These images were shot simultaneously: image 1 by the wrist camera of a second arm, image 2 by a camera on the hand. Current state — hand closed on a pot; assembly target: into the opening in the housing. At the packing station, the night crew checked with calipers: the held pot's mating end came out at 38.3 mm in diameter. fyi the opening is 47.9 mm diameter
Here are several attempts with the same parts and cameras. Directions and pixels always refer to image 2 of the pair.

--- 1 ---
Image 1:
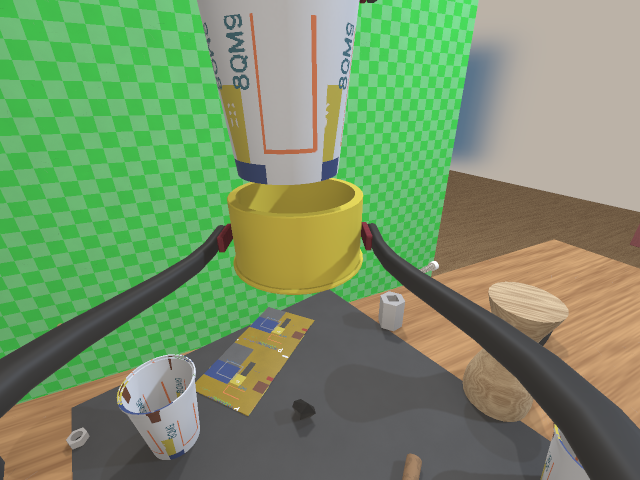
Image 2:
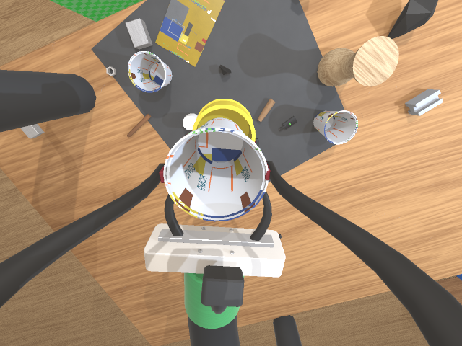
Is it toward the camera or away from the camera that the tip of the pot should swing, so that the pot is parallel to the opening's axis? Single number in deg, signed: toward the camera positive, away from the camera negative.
0.0

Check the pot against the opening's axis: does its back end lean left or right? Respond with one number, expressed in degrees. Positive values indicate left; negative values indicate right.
-0.3

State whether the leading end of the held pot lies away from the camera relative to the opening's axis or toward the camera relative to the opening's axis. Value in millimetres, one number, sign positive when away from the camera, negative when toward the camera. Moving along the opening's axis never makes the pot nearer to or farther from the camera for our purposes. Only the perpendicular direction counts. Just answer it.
1

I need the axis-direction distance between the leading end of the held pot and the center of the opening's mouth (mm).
9 mm

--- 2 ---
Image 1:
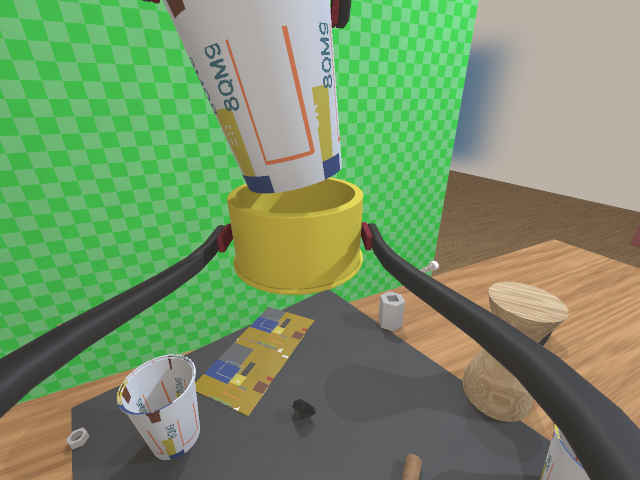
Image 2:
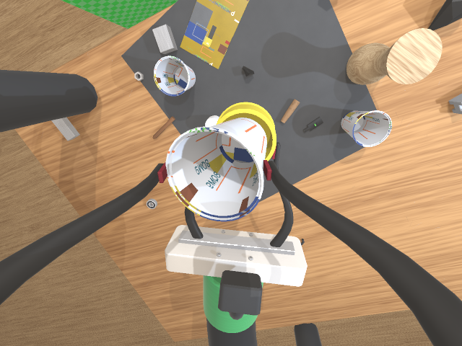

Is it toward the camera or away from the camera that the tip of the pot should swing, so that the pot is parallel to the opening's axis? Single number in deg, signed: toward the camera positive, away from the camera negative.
-1.9

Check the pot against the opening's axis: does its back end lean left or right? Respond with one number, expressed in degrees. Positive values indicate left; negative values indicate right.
11.4

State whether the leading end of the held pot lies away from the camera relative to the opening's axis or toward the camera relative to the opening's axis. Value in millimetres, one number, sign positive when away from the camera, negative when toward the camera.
-2

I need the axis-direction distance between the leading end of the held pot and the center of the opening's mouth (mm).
6 mm
